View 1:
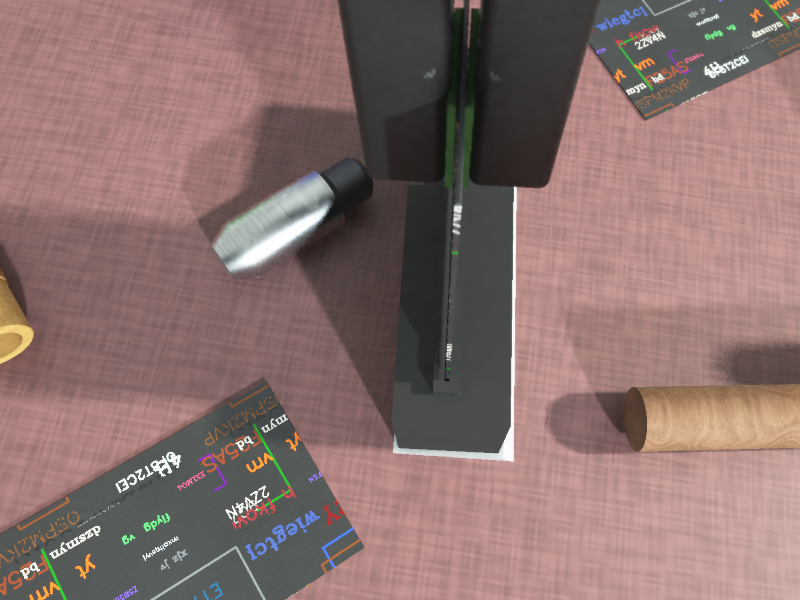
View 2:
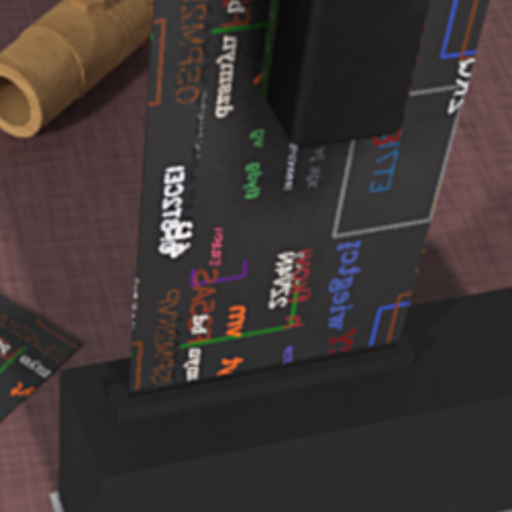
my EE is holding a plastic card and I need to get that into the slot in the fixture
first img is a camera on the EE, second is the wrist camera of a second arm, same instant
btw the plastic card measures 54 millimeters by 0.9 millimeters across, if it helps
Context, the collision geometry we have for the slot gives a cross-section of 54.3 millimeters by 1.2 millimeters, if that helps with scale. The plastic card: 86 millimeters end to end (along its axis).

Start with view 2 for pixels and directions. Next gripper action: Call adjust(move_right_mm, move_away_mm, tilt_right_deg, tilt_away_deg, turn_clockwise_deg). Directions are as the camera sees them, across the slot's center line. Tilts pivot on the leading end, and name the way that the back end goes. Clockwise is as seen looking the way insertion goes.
adjust(-0.1, 0.0, 0, 0, 0)
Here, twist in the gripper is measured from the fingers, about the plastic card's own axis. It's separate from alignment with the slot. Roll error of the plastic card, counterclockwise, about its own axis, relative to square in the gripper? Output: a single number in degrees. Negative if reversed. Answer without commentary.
1.0
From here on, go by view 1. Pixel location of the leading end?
(451, 273)
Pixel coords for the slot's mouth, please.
(451, 275)
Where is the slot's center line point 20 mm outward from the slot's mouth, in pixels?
(453, 241)
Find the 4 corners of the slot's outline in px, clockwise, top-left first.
(453, 183), (457, 184), (449, 376), (444, 376)
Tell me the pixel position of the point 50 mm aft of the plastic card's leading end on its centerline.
(457, 168)
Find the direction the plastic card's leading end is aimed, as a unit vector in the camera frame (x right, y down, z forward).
[0.02, 0.36, 0.93]
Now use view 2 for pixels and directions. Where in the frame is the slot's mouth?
(265, 369)
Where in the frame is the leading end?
(266, 363)
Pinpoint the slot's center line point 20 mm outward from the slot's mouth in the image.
(279, 287)
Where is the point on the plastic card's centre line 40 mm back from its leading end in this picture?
(296, 188)
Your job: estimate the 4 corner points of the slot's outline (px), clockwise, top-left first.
(132, 391), (390, 342), (393, 347), (134, 396)
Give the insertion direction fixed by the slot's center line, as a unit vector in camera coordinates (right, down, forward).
[-0.05, 0.62, 0.79]
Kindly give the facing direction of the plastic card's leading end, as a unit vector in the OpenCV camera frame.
[-0.05, 0.62, 0.79]
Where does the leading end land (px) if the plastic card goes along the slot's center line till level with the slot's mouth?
(265, 369)
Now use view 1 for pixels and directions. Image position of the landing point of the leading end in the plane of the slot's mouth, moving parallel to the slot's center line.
(451, 275)
